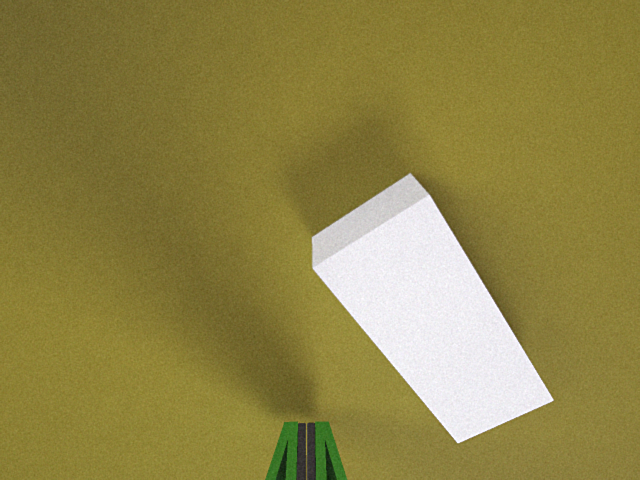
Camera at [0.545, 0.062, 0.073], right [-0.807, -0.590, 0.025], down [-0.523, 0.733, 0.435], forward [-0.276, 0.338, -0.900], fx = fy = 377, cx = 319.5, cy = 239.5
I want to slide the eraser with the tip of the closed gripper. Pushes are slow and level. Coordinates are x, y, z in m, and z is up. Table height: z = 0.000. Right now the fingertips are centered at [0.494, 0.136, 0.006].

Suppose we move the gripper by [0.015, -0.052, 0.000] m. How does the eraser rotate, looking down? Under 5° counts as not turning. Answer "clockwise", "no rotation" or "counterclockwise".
clockwise

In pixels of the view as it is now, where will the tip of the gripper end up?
[395, 266]
